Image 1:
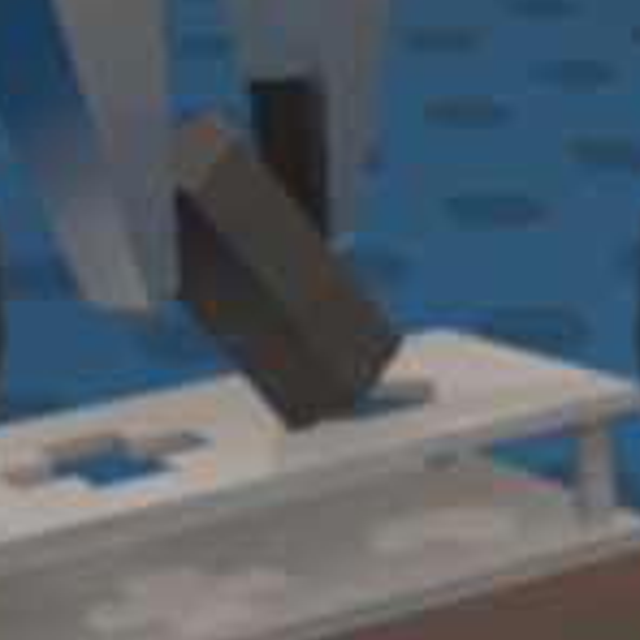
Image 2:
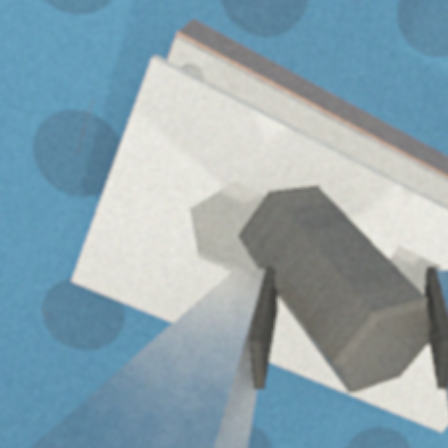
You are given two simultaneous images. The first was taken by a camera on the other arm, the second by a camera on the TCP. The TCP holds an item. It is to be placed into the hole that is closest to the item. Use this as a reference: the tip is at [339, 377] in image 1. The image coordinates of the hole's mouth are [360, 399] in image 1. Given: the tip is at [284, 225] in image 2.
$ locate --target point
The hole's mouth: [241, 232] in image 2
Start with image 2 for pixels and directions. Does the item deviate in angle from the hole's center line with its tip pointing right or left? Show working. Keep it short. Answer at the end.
Tip at [284, 225]
30 mm back along its center line: [364, 320]
If it were straight, that would be at [267, 309]
The difference has a component of 99.6 px right
At about 6.02 px/mm, that's 99.6 / 6.02 = 16.5 mm
Its tail end leans asin(16.5 / 30) = 33° that way, so its tip points left
Answer: Left

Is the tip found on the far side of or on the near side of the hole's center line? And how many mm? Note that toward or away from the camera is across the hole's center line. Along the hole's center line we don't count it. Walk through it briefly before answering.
Image 2: tip at [284, 225], hole at [241, 232]
Image 1: tip at [339, 377], hole at [360, 399]
Let g be the gap along the axis, d the offset away from image 2's camera, and s the offset to the right in image 2
s ≈ 8.1 mm
In image 2 it looks -4.1 mm out along the axis: 0.48 g + 0.87 d - 0.05 s = -4.1
In image 1 it looks 3.2 mm out along the axis: 0.97 g + 0.19 d - 0.14 s = 3.2
Solving: g = 5.9 mm, d = -7.5 mm
Answer: Near side, 7.5 mm

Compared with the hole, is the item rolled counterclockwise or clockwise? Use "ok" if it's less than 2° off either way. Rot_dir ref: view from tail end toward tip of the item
Counterclockwise

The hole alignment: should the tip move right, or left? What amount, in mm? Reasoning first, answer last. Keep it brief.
Tip at [284, 225], hole at [241, 232]
Gap along the axis ≈ 5.9 mm
Pushed straight in, it lands at [287, 212]
Its miss has a component of 39.1 px right
Scale that way ≈ 4.83 px/mm
Offset = 39.1 / 4.83 = 8.1 mm
Answer: Left, 8.1 mm
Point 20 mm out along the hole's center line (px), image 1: [341, 254]
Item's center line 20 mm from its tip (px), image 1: [249, 267]
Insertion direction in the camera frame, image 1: [0.12, 0.98, 0.17]
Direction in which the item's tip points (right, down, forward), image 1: [0.56, 0.71, 0.43]
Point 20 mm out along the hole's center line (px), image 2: [225, 282]
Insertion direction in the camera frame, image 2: [0.00, -0.53, 0.84]
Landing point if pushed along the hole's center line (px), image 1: [344, 420]

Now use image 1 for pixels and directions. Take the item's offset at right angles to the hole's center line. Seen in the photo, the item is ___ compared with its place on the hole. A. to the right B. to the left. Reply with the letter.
B

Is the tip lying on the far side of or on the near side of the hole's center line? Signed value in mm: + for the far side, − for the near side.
-10.7
